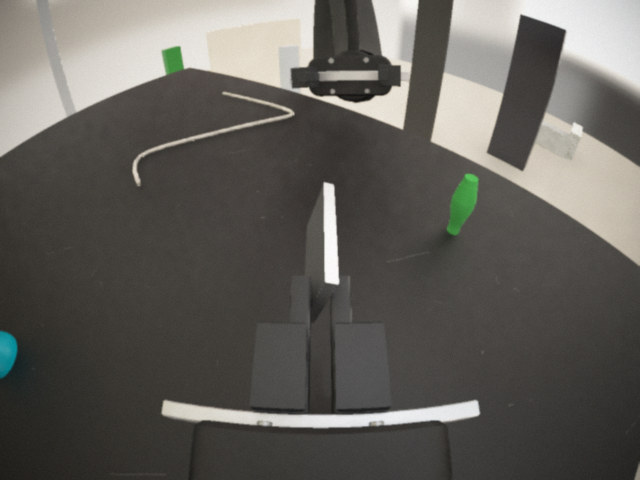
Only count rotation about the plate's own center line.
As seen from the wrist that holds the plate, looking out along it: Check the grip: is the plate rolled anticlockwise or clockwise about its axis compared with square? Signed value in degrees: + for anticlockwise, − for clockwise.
-17

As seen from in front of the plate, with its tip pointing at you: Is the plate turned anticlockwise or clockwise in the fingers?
anticlockwise

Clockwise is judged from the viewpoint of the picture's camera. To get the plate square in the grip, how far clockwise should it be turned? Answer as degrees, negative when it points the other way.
-17

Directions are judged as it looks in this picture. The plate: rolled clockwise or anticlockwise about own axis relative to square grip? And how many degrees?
clockwise, 17°
